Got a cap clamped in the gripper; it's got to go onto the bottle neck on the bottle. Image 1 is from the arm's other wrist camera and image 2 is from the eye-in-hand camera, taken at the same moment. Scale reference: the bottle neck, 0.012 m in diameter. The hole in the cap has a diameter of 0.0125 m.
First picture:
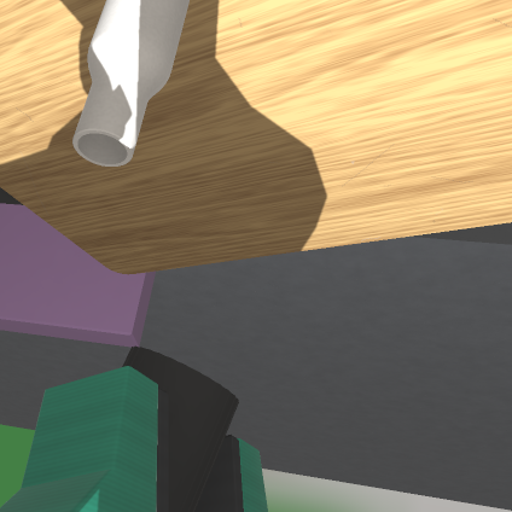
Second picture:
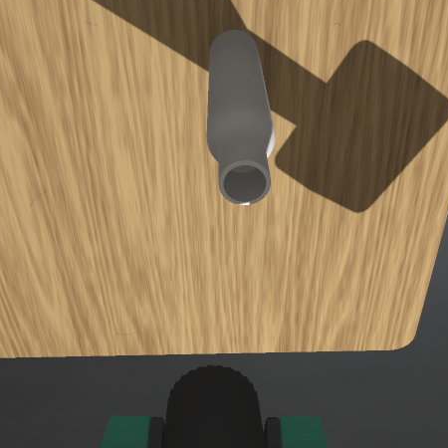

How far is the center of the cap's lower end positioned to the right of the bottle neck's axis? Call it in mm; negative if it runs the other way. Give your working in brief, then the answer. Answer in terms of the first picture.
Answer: Leading end at (184, 374), bottle neck at (102, 149)
Gap along the axis ≈ 41.7 mm
Pushed straight on, it lands at (224, 146)
Its miss has a component of 118.0 px right
Scale that way ≈ 5.34 px/mm
Offset = 118.0 / 5.34 = 22.1 mm
Answer: 22.1

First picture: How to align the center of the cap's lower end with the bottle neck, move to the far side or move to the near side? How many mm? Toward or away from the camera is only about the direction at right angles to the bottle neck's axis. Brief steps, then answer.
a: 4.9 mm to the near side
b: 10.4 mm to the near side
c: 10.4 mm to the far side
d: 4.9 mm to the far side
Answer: The first picture: leading end at (184, 374), bottle neck at (102, 149)
The second picture: leading end at (213, 404), bottle neck at (244, 183)
Let g be the gap along the axis, d the offset away from the first picture's camera, and s the offset to the right in the first picture
s ≈ 22.1 mm
In the first picture it looks 27.6 mm out along the axis: 0.83 g + 0.55 d - 0.06 s = 27.6
In the second picture it looks 40.9 mm out along the axis: 0.52 g - 0.63 d + 0.57 s = 40.9
Solving: g = 41.8 mm, d = -10.4 mm
Answer: c

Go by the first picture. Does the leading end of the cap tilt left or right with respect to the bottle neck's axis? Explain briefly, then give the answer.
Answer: Leading end at (184, 374)
10 mm back along its center line: (153, 443)
If it were straight, that would be at (171, 448)
The difference has a component of 17.1 px left
At about 7.29 px/mm, that's 17.1 / 7.29 = 2.3 mm
Its rear end leans asin(2.3 / 10) = 13° that way, so its leading end points right
Answer: right

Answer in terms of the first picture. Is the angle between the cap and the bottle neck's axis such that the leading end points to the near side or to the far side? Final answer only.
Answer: near side
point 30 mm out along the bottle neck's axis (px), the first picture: (57, 291)
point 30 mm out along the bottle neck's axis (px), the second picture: (252, 269)
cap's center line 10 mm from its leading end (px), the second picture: (214, 442)
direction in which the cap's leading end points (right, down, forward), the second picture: [-0.03, -0.29, 0.96]
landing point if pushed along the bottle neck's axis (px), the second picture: (214, 262)
